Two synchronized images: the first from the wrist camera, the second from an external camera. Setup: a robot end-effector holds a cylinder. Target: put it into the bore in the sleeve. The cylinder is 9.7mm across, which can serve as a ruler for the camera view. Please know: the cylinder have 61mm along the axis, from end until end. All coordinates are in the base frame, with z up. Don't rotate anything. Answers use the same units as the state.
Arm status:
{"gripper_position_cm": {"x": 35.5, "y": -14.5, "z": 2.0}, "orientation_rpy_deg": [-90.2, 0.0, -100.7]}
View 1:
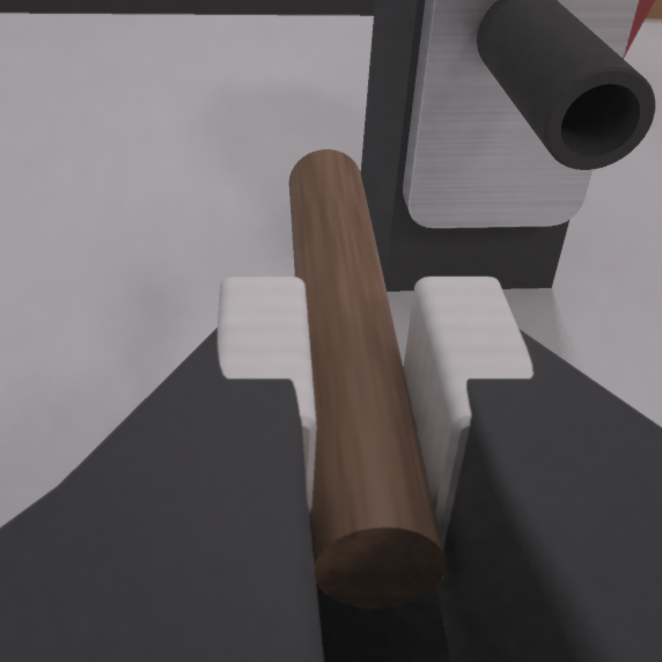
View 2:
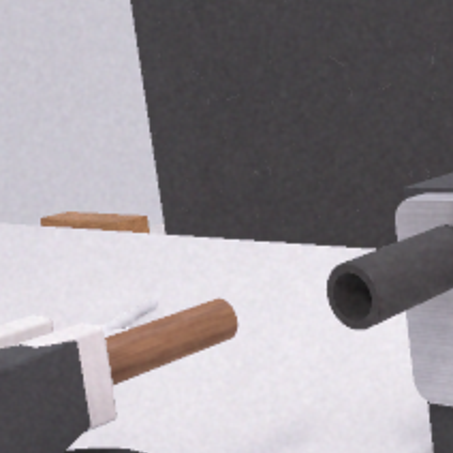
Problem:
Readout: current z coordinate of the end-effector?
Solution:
2.0 cm
